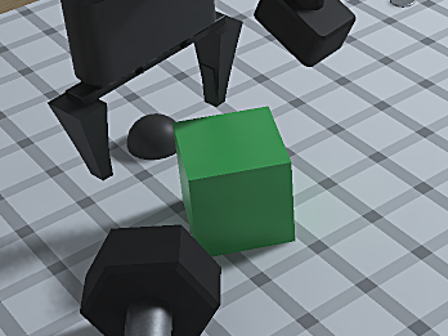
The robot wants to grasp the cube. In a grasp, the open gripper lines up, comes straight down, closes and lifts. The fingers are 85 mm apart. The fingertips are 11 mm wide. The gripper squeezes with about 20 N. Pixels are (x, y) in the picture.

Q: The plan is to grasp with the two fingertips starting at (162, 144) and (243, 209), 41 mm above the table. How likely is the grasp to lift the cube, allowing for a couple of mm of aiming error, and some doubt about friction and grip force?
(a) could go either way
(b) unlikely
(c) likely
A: c
